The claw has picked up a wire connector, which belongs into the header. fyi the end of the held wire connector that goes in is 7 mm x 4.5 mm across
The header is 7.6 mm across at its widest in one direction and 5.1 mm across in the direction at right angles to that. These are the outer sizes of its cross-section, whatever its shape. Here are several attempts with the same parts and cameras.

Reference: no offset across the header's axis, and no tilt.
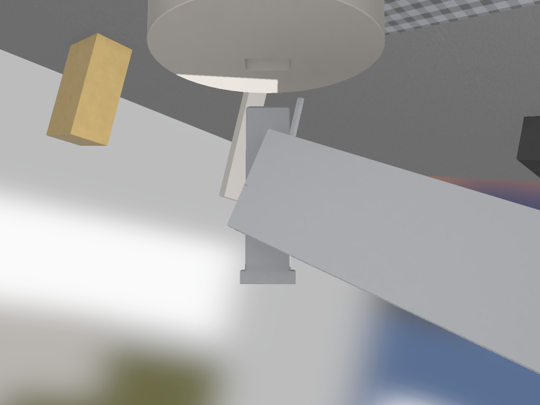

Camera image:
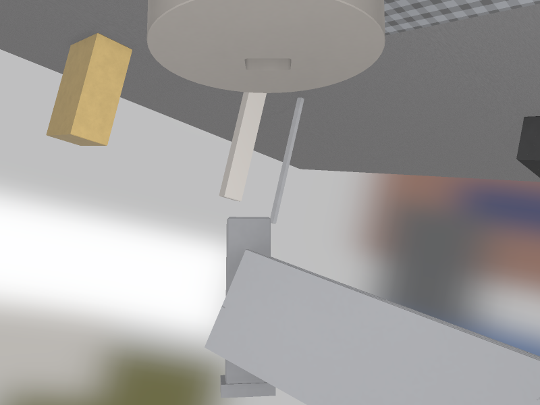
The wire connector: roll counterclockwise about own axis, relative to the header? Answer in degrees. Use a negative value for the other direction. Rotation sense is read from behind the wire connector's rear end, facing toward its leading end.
-8
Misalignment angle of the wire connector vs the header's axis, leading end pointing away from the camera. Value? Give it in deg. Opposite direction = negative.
-1
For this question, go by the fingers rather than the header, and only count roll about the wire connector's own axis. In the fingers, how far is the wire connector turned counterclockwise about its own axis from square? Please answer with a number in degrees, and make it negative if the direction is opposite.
-8
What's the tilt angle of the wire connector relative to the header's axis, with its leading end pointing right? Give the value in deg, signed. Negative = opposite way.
0
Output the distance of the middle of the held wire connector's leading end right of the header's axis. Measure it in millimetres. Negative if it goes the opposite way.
-3.2
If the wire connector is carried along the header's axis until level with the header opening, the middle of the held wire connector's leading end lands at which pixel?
(249, 70)
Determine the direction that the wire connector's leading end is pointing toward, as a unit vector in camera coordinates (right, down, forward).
[0.00, -1.00, 0.08]
